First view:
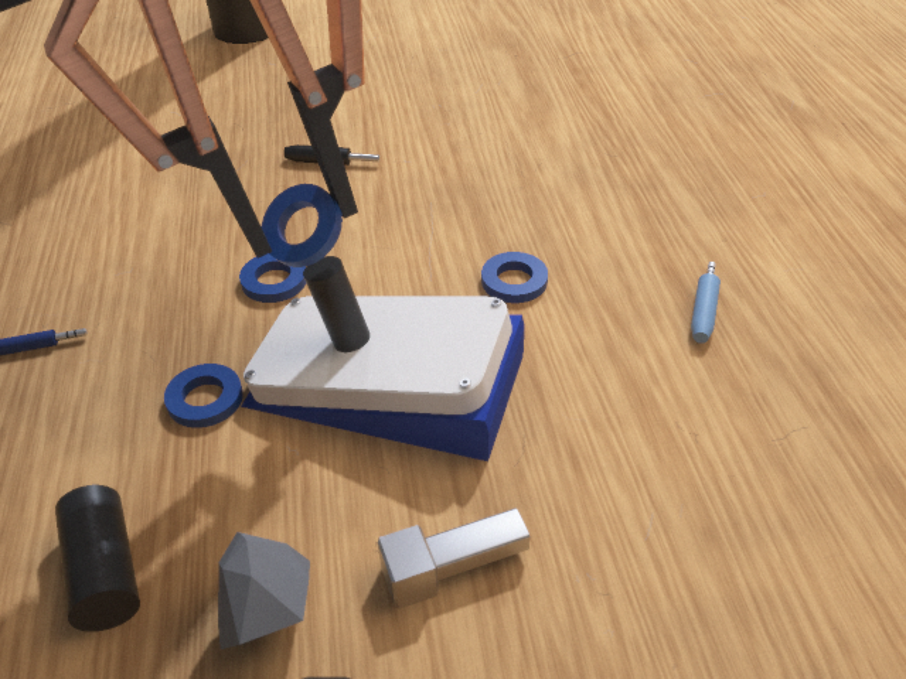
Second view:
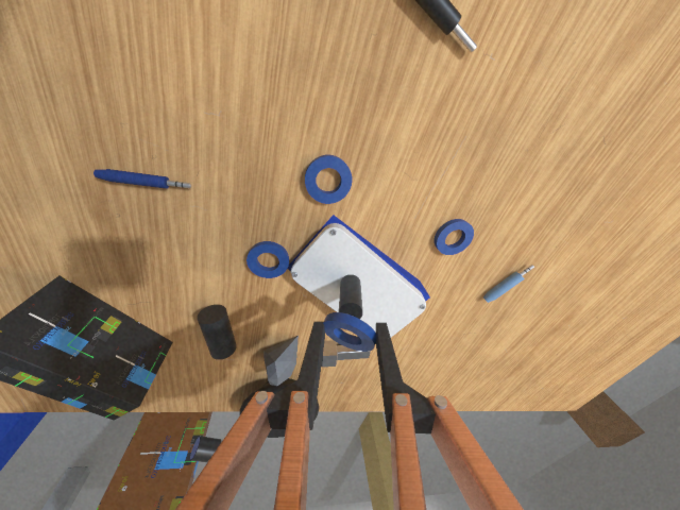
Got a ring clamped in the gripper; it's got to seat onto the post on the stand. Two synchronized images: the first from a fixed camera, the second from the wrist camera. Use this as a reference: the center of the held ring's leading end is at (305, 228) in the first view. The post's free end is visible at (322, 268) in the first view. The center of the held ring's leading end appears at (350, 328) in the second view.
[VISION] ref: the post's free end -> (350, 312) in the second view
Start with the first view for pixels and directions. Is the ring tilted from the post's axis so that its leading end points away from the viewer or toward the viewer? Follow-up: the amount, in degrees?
26 degrees away
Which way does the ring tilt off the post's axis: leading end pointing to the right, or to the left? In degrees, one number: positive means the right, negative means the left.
18
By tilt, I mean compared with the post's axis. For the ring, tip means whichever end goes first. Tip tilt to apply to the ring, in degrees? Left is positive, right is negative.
+18°
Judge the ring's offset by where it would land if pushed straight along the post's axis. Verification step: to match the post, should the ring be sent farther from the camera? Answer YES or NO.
NO
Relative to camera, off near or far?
Far
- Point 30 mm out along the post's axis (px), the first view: (296, 205)
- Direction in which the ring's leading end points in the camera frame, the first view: [0.35, 0.28, 0.90]
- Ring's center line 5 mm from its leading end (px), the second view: (347, 335)
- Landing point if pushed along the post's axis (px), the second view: (350, 309)
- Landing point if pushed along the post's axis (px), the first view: (320, 265)
